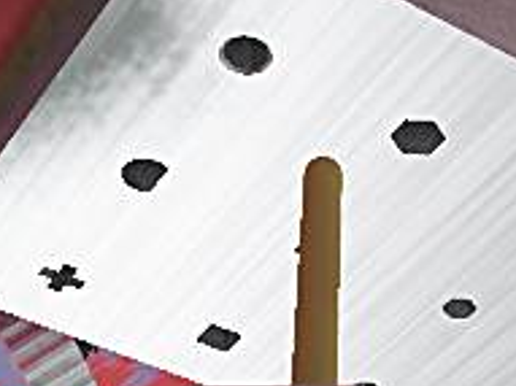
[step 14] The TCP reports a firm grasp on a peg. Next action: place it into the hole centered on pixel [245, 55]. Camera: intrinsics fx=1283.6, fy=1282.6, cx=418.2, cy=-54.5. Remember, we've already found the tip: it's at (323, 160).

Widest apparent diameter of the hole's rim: 46 px
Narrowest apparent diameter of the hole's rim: 33 px
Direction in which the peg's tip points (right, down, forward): [-0.02, -0.62, 0.78]
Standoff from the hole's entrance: 16.8 mm
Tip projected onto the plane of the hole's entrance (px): (331, 57)
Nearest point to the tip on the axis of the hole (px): (229, 158)
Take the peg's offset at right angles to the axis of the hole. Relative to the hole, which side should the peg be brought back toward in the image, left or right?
Left
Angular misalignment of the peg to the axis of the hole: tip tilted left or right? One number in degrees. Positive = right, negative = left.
-1.4
